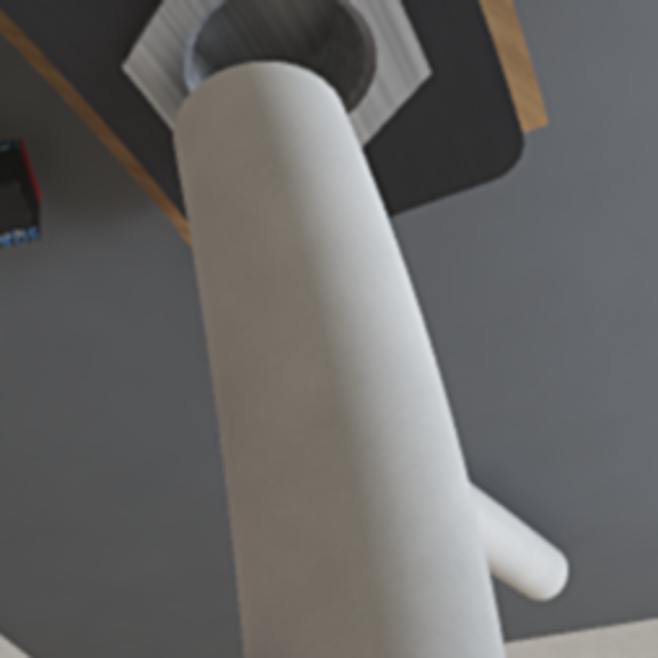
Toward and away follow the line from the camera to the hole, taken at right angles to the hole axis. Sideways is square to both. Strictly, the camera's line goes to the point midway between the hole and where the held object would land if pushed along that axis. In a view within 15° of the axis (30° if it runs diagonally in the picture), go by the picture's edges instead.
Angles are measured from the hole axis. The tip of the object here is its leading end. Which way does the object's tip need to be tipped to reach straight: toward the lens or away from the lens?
Away from the lens, by 3°.

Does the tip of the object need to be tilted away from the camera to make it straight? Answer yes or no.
yes

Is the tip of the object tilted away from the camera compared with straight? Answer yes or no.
no

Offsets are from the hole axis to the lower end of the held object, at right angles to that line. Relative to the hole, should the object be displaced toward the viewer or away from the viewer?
Toward the viewer

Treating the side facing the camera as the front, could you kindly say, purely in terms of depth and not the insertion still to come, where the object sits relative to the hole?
Behind it

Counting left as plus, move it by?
-8.2 mm
